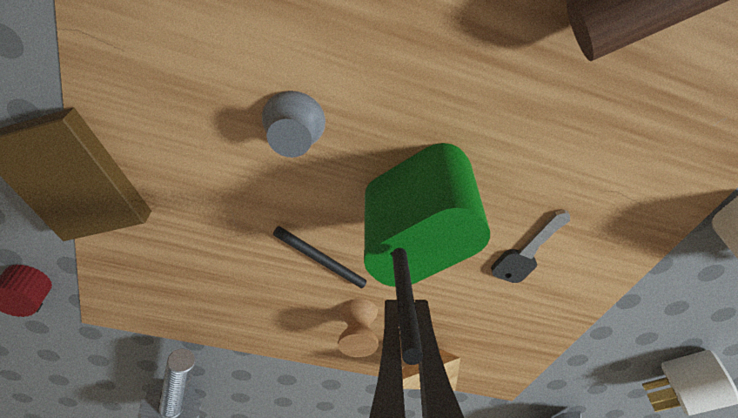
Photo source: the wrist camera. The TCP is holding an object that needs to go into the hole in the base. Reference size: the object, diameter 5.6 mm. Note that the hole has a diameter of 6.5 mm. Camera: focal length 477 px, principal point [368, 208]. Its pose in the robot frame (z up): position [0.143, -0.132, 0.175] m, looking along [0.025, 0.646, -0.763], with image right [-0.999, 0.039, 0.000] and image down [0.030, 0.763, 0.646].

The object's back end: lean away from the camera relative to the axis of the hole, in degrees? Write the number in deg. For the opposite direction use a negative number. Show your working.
If it were straight, the object would be seen about 46° from end-on
It's seen about 29° from end-on
Its back end leans 46 - 29 = 17° nearer to the camera, so its tip points further from the camera
=> -17
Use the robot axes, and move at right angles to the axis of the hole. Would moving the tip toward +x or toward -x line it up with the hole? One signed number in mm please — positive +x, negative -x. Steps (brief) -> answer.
Move to the right ≈ -1.0 mm, along [-1.00, -0.05, 0.00]
Move further from the camera ≈ 5.0 mm, along [-0.05, 1.00, 0.00]
x: -1.0 × -1.0 + 5.0 × -0.05 = 0.8 mm
=> 0.8
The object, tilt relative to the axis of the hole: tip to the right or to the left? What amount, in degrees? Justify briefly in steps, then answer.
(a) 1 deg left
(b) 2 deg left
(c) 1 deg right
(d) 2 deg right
Tip at [399, 254]
50 mm back along its center line: [410, 337]
If it were straight, that would be at [407, 373]
The difference has a component of 4.7 px to the right
At about 3.41 px/mm, that's 4.7 / 3.41 = 1.4 mm
Its back end leans asin(1.4 / 50) = 2° that way, so its tip points to the left
=> b
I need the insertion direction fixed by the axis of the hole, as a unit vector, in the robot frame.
[0.00, 0.00, -1.00]
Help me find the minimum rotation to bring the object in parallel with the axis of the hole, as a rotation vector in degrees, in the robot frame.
[-17, 1, 0]
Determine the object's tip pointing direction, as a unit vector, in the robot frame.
[0.01, 0.30, -0.95]
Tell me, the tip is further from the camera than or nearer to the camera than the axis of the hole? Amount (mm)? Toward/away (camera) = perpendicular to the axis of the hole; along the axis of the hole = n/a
5.0 mm nearer
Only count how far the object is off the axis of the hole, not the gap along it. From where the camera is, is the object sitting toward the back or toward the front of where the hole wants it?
front
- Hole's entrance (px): [397, 256]
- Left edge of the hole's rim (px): [388, 256]
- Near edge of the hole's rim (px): [396, 250]
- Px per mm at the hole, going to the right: 2.5
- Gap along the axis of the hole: 3.8 mm
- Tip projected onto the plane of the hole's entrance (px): [399, 247]
